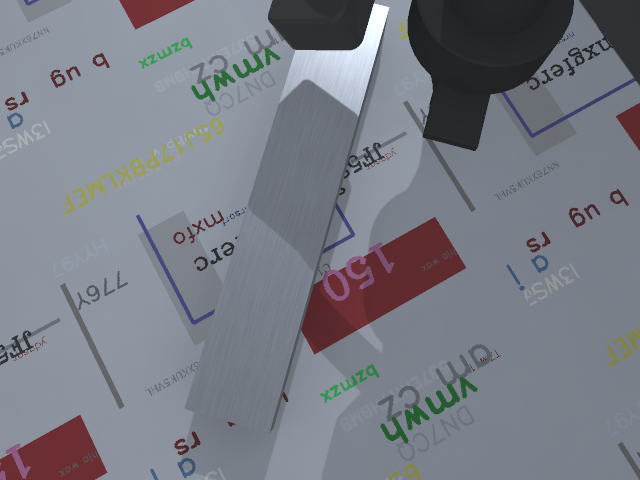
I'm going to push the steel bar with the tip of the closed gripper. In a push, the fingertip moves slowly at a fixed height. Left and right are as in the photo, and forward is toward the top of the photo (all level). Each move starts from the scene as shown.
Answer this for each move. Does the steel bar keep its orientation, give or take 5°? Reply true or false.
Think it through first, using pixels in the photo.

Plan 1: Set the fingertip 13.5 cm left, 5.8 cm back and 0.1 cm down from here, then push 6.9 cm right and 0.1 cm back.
Center of mass: (294, 202)
Path: (201, 200) to (329, 201)
Looking along the push, its line passes 0.1 cm left of the center of mass.
That leaves almost no lever to turn it.
Answer: true

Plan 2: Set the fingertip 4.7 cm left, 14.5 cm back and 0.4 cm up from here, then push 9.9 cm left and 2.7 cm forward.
Center of mass: (294, 202)
Path: (366, 362) to (175, 308)
Looking along the push, its line passes 7.2 cm left of the center of mass.
Pushing on the left turns it clockwise.
Answer: false

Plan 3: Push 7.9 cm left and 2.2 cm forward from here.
Center of mass: (294, 202)
Path: (445, 100) to (304, 63)
Looking along the push, its line passes 8.0 cm right of the center of mass.
Pushing on the right turns it counterclockwise.
Answer: false

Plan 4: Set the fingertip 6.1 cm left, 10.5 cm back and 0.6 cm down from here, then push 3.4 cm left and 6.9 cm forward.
Center of mass: (294, 202)
Path: (336, 286) to (275, 163)
Looking along the push, its line passes 0.1 cm right of the center of mass.
That leaves almost no lever to turn it.
Answer: true
